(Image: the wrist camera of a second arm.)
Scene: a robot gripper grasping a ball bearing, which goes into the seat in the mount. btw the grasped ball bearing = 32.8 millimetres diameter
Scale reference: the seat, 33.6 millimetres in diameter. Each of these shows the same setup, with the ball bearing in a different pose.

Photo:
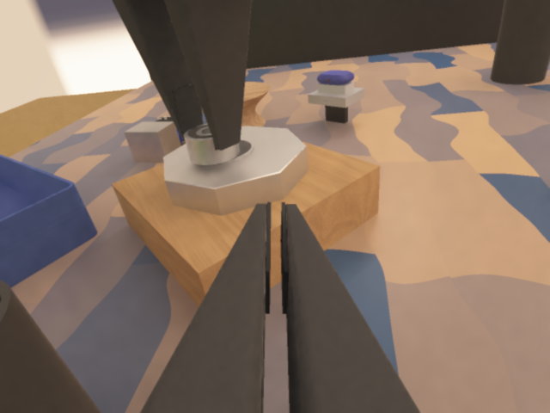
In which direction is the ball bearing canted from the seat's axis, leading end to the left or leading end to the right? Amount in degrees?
Left, 1°
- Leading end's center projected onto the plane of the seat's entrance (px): [215, 155]
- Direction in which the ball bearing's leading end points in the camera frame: [0.11, 0.86, 0.50]

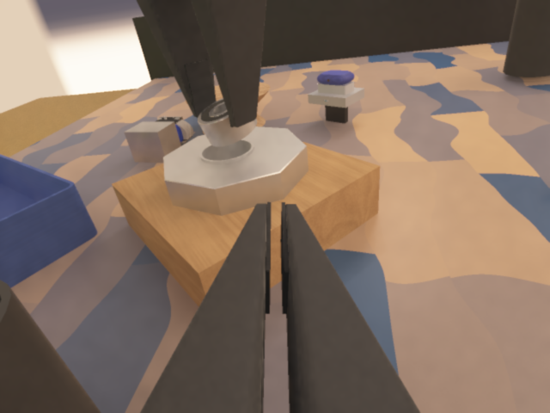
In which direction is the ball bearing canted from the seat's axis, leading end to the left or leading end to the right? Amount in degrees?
Right, 15°
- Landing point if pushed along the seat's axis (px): [237, 152]
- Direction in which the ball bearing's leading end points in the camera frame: [0.36, 0.72, 0.60]

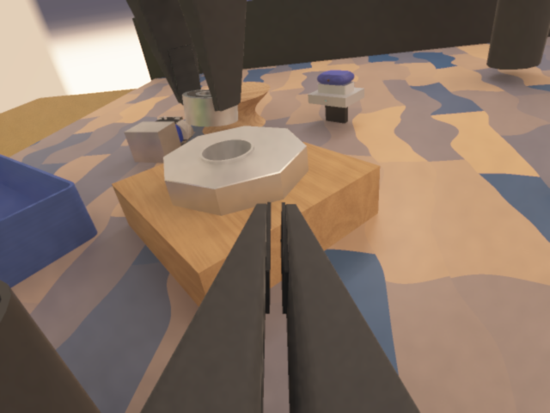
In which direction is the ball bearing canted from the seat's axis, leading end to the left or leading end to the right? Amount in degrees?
Left, 8°
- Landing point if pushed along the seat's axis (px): [219, 152]
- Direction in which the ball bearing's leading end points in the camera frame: [0.00, 0.89, 0.45]

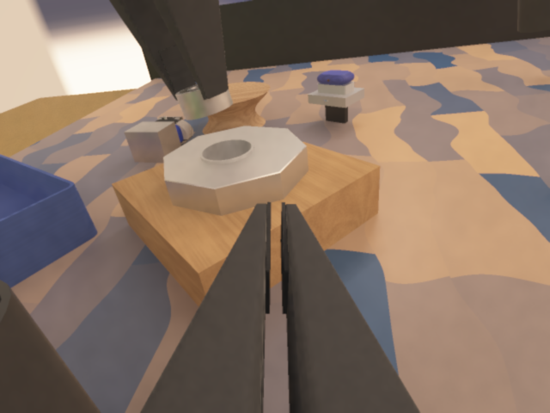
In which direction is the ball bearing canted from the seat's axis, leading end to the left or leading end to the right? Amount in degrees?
Right, 8°
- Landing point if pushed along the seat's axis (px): [217, 146]
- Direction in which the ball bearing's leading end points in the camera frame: [0.28, 0.85, 0.45]

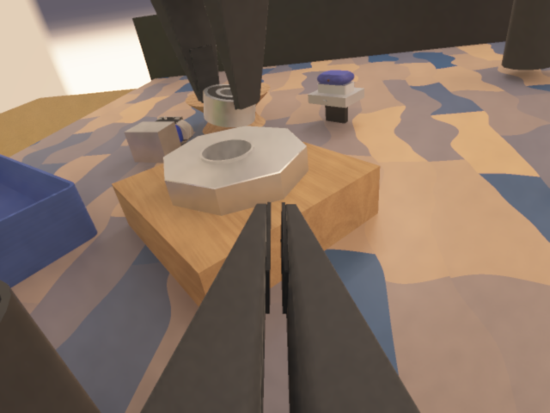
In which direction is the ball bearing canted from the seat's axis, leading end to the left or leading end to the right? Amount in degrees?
Left, 11°
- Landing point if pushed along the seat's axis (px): [235, 146]
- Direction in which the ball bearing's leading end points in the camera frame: [-0.08, 0.82, 0.57]
